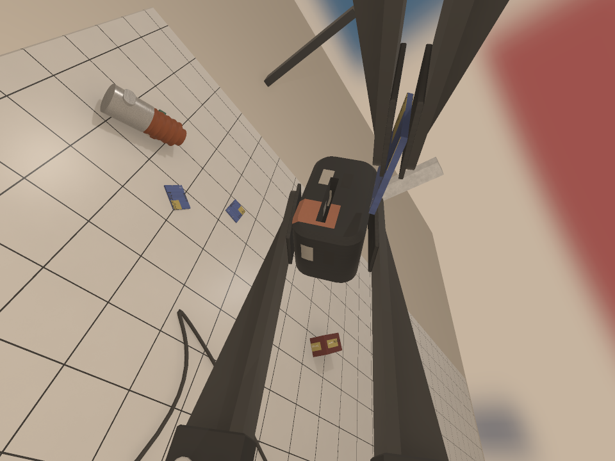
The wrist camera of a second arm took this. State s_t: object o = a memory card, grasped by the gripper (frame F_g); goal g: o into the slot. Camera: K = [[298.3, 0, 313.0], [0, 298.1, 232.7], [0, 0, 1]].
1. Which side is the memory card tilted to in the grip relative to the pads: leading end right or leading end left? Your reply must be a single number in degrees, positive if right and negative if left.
-10

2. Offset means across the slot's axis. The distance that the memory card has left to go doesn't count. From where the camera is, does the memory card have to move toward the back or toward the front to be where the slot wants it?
back

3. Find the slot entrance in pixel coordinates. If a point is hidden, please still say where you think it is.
(328, 198)

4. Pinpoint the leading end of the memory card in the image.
(376, 190)

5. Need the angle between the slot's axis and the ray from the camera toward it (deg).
45°

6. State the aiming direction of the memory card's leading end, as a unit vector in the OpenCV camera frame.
[-0.12, 0.58, 0.81]

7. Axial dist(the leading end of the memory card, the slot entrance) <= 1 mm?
no

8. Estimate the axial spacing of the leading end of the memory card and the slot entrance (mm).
8.7 mm

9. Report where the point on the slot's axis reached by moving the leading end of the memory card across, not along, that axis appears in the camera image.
(328, 182)

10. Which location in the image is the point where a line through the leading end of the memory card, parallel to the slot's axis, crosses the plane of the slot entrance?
(372, 206)

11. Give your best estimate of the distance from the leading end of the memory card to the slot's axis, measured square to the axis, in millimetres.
18.0 mm
